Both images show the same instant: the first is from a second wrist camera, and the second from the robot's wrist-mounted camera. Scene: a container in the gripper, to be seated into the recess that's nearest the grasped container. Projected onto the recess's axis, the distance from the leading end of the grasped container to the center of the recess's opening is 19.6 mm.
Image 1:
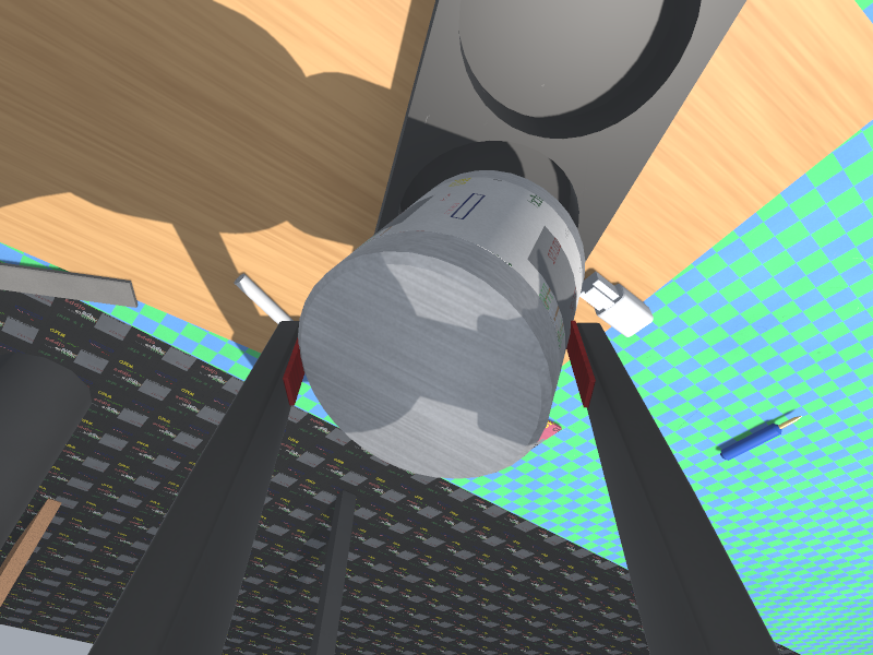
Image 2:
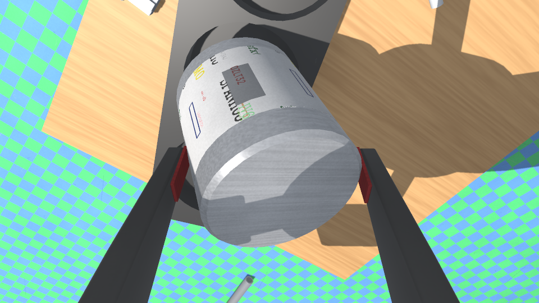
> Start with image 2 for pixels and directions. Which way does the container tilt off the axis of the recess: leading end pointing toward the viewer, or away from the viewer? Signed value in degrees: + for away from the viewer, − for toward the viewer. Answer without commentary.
-6

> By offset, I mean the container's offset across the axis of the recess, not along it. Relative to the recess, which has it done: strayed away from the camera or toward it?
toward

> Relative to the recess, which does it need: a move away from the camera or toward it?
away

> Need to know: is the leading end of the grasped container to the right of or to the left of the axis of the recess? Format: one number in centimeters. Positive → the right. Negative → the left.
-0.05
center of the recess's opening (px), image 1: (487, 229)
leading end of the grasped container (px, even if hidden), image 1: (490, 261)
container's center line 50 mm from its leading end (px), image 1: (445, 332)
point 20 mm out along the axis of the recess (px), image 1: (490, 259)
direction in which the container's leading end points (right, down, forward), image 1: [0.34, -0.49, 0.80]
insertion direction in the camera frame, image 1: [0.01, -0.68, 0.74]
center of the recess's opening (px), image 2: (242, 83)
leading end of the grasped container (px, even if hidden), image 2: (238, 94)
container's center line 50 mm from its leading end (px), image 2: (267, 157)
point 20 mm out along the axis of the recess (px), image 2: (239, 97)
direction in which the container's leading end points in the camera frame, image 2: [-0.31, -0.66, 0.69]
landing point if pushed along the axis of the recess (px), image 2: (241, 81)
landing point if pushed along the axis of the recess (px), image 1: (487, 232)
